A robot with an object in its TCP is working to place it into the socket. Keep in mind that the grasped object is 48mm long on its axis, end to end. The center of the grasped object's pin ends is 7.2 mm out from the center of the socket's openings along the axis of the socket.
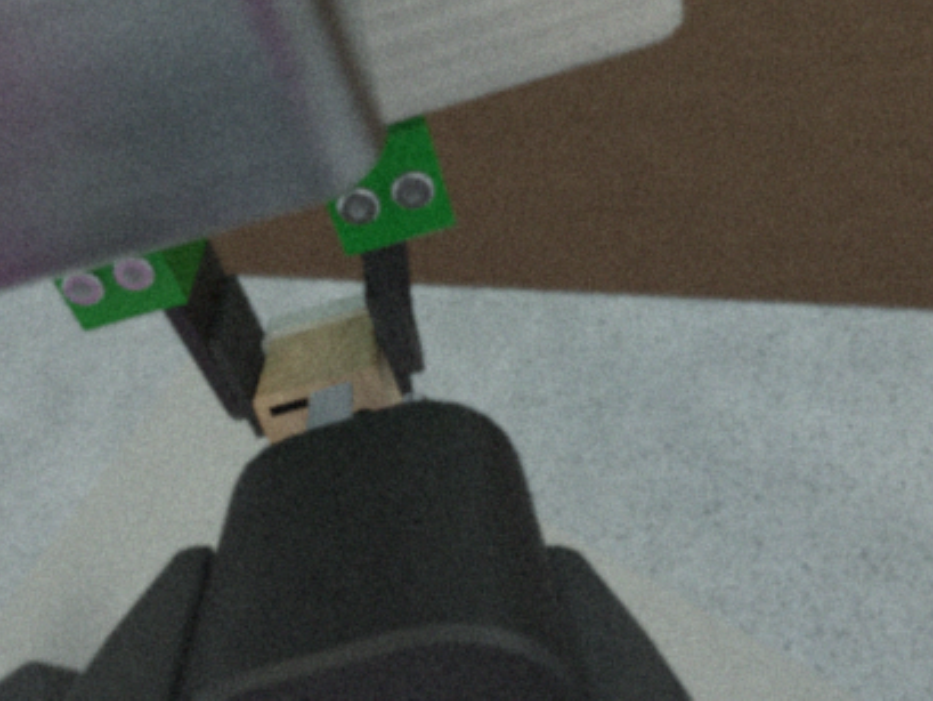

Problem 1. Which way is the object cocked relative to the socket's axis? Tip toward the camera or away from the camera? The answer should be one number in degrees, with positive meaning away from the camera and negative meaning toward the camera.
0.0

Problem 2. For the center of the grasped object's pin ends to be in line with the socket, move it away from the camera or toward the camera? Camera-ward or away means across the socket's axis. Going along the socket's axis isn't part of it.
Away

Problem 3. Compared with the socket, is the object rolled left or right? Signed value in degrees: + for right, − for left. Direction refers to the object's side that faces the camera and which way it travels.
-1.8

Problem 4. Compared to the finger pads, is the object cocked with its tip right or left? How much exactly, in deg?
0.0°

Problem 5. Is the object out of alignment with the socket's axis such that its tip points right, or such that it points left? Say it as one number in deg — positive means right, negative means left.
0.0

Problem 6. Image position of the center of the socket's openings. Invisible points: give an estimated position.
x=331, y=430

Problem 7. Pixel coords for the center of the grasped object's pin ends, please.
x=378, y=414

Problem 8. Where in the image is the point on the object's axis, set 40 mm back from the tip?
x=378, y=675

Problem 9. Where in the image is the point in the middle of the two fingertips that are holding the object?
x=378, y=555

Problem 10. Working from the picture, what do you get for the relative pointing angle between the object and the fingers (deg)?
2.7°

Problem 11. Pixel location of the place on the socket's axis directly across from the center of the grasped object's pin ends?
x=328, y=461

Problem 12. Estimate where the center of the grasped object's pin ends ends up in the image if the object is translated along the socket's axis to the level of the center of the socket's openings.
x=378, y=385
